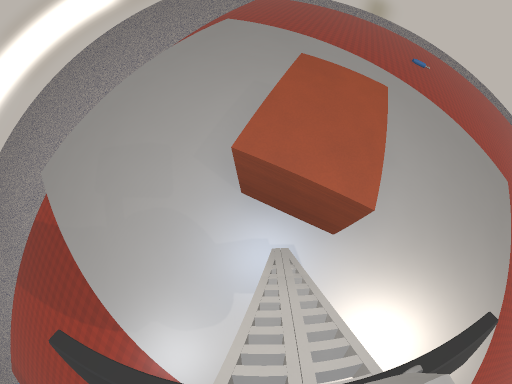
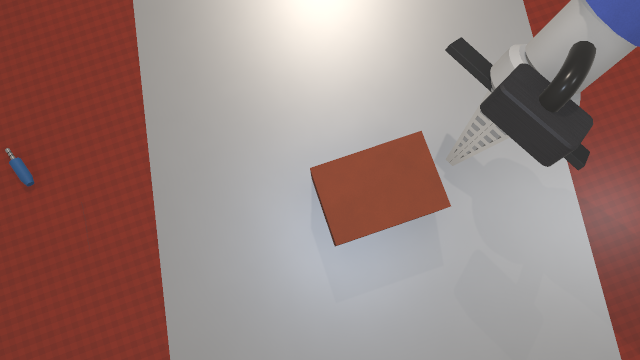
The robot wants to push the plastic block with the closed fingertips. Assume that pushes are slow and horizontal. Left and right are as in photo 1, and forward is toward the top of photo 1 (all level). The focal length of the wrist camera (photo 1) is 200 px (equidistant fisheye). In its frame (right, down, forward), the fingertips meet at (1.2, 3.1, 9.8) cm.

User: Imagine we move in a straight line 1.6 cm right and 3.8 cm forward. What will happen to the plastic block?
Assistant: It slides along with almost no turn.
